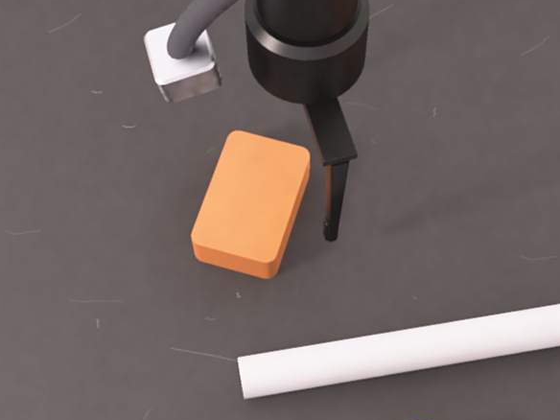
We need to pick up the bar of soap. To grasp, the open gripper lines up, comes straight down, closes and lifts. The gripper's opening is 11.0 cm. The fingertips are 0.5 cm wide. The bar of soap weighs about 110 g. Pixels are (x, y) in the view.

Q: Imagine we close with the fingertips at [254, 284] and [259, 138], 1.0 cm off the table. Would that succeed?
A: Yes
